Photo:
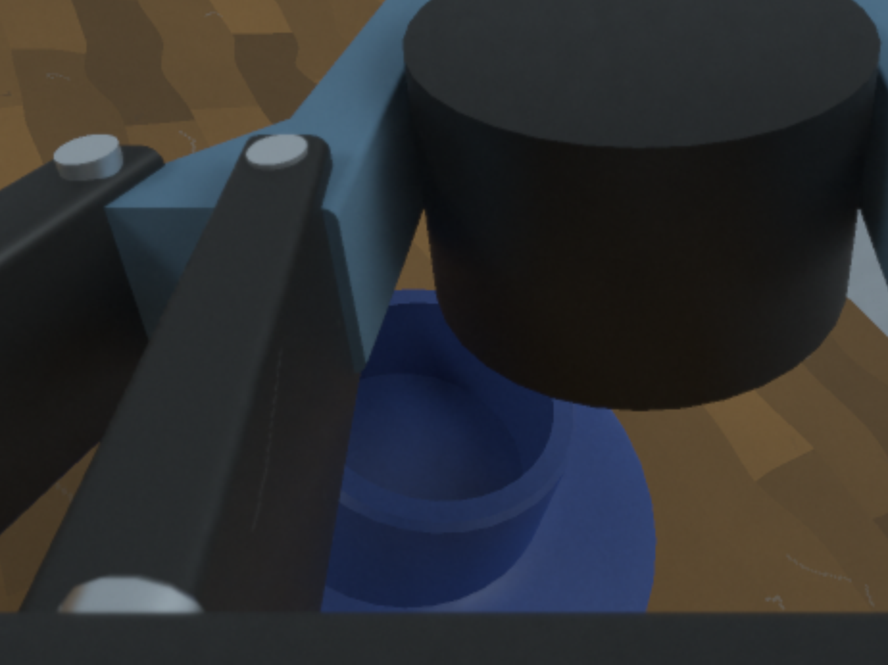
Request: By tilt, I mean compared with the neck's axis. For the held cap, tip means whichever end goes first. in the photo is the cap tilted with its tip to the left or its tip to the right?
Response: right

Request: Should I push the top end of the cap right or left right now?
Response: Right

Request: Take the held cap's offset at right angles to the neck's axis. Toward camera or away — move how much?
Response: 4.8 mm away from the camera.

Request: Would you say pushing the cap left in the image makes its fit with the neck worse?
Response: No

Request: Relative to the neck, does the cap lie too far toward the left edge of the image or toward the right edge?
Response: It lies too far toward the right edge.
